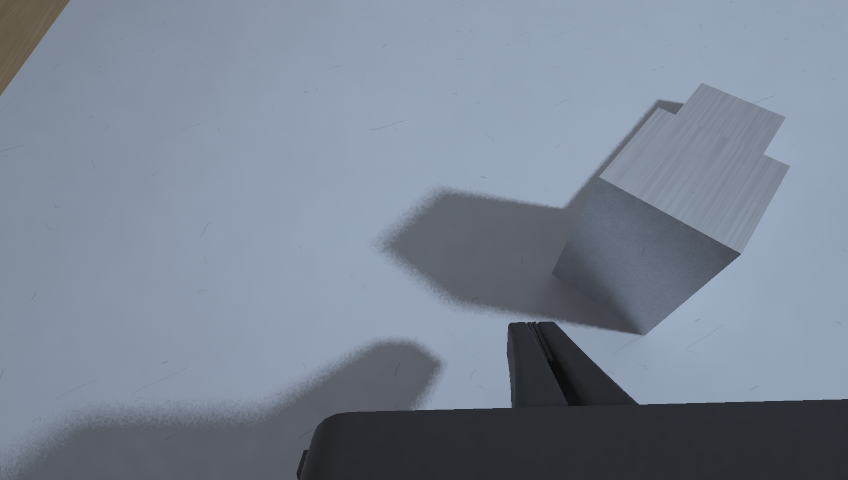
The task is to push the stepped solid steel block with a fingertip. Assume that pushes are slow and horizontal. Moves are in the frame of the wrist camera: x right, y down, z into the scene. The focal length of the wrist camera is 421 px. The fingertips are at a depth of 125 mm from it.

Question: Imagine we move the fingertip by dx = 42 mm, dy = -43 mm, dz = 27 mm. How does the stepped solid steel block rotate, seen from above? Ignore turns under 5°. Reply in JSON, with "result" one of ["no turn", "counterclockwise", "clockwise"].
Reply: {"result": "clockwise"}

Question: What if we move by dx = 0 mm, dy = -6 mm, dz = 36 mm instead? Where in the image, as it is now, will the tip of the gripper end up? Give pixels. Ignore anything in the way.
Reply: (506, 299)

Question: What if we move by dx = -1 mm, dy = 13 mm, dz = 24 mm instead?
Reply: (511, 359)
